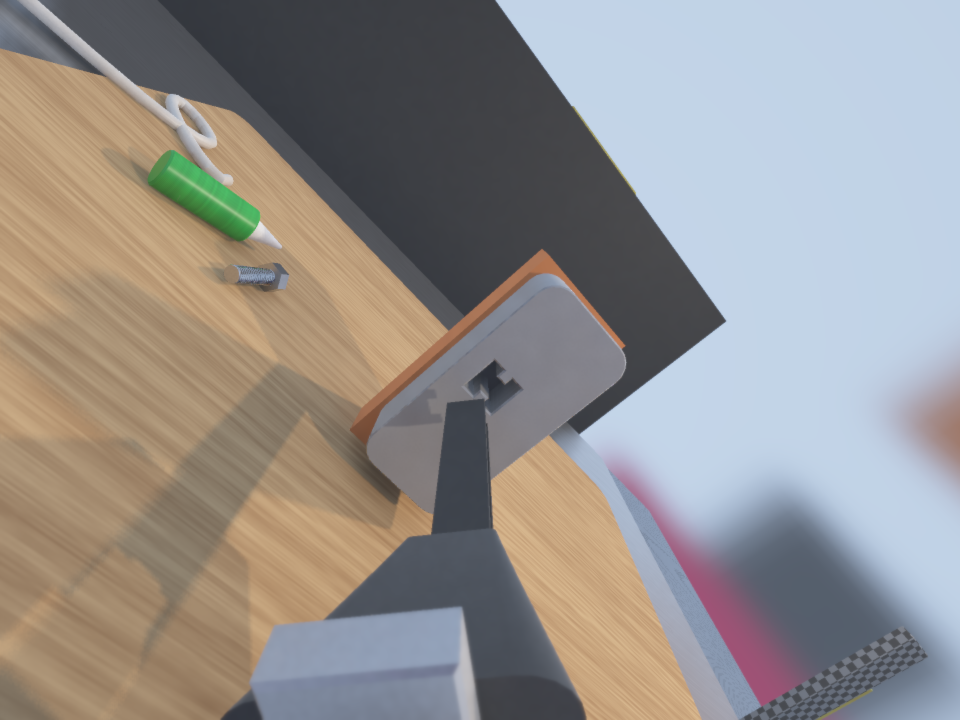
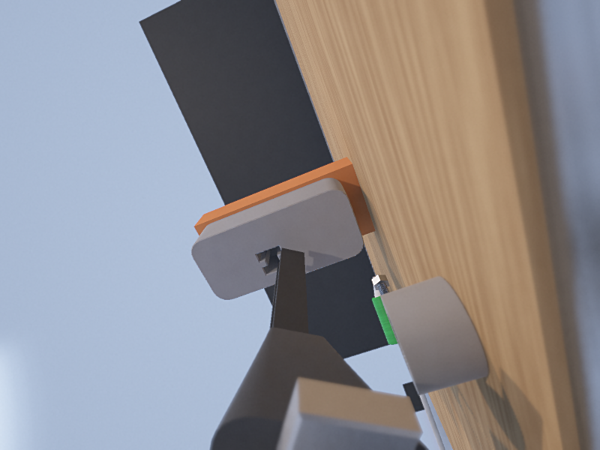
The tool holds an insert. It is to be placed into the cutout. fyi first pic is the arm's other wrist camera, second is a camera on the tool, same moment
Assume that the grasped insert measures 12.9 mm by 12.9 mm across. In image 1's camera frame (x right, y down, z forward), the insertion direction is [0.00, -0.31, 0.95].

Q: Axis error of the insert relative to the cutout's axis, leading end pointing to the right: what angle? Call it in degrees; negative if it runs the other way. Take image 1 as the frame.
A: -1
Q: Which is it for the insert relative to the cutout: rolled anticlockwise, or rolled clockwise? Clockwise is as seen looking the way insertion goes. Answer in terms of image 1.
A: clockwise
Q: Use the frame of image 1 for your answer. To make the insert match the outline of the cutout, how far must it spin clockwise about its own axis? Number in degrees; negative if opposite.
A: -35
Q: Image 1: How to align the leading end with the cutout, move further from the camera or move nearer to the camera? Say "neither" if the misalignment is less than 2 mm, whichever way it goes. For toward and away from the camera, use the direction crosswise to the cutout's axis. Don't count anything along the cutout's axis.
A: nearer
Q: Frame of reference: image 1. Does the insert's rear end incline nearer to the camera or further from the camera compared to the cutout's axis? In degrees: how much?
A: further, 2 degrees
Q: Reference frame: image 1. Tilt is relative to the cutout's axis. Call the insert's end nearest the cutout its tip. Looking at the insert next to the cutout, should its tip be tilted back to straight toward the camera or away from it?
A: Its tip should be tilted back away from the camera.
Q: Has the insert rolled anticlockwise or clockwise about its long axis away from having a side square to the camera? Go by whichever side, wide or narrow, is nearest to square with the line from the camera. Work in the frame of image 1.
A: anticlockwise
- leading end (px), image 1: (467, 417)
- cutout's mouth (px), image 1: (492, 387)
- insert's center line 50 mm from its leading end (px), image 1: (465, 504)
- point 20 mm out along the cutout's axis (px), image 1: (493, 410)
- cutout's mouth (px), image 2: (272, 260)
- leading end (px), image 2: (290, 260)
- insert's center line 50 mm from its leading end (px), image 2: (288, 313)
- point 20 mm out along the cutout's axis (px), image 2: (269, 278)
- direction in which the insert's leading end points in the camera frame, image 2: [-0.01, -0.34, 0.94]
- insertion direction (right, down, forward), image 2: [-0.01, -0.38, 0.93]
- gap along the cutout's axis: 8 mm
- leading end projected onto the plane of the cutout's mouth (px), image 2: (290, 253)
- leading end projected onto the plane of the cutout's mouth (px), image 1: (468, 408)
